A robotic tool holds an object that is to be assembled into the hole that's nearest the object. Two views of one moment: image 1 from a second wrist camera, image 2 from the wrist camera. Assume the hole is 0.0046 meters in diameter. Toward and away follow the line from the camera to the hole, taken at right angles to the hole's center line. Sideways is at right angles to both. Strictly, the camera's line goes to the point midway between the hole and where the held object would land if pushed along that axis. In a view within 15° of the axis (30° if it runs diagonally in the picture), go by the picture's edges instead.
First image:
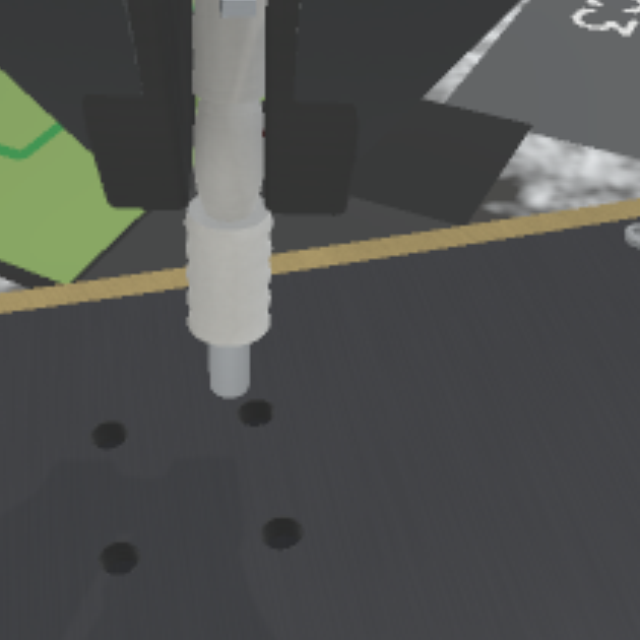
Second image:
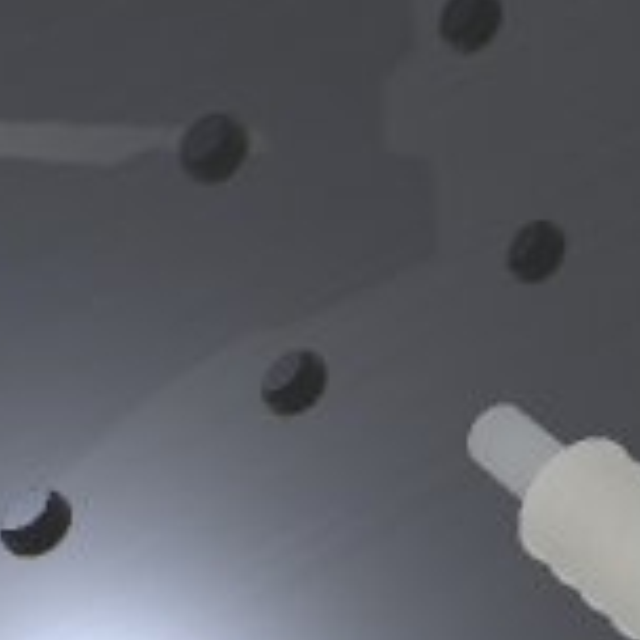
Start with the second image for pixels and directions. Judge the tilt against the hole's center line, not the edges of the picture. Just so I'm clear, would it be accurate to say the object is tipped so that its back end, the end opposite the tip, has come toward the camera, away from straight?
No

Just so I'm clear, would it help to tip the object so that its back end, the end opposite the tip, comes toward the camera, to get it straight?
Yes

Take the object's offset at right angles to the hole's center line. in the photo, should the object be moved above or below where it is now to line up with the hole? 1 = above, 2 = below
2

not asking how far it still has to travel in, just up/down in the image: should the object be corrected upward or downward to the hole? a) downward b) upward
a
